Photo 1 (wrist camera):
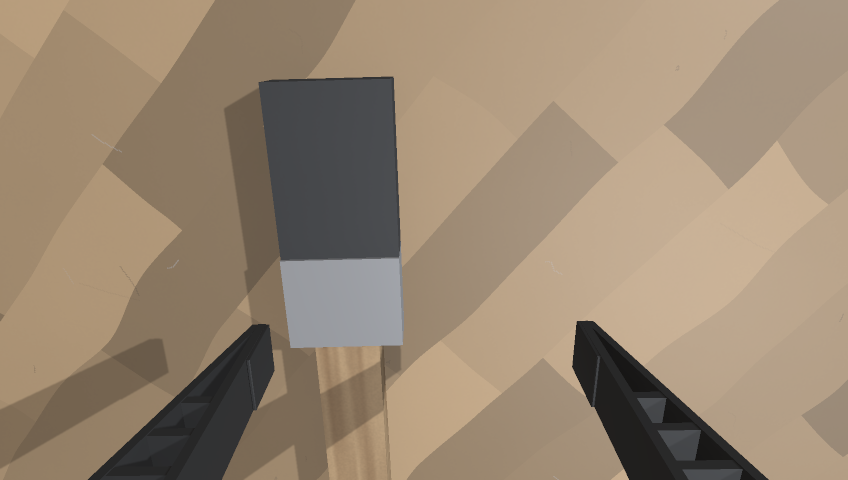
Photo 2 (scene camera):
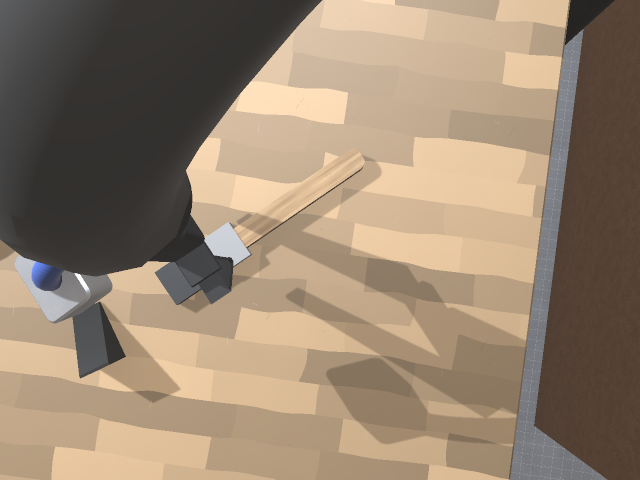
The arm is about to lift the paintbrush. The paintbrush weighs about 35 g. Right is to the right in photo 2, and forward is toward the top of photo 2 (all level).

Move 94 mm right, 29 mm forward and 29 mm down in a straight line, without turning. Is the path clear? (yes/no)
yes
